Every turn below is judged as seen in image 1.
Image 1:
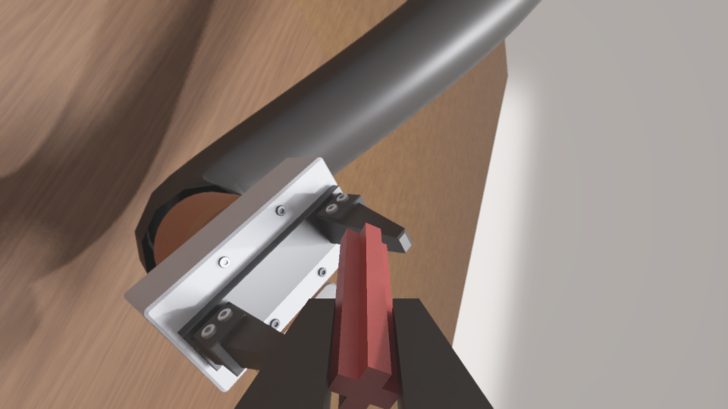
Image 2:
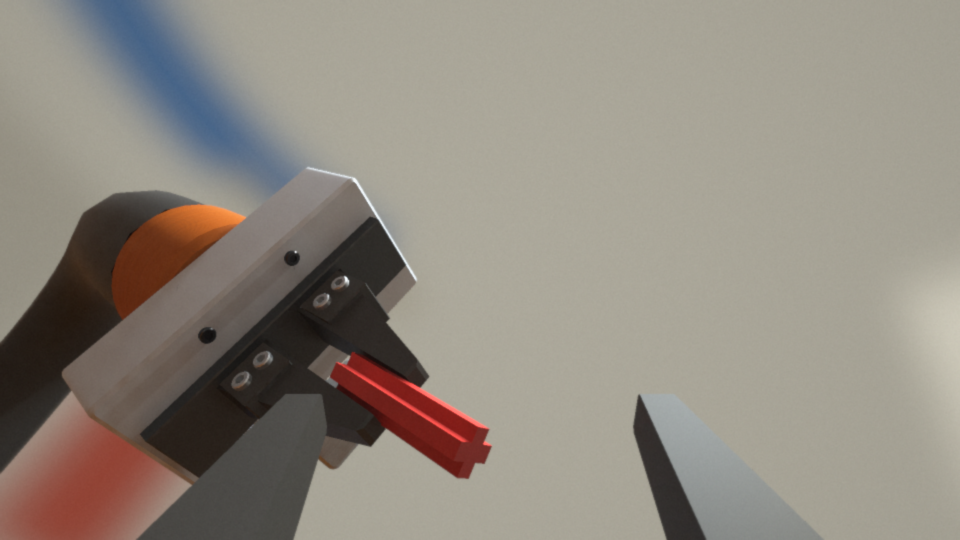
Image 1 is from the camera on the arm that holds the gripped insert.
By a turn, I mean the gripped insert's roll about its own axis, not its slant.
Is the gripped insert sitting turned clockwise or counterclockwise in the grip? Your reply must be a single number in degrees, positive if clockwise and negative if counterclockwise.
26
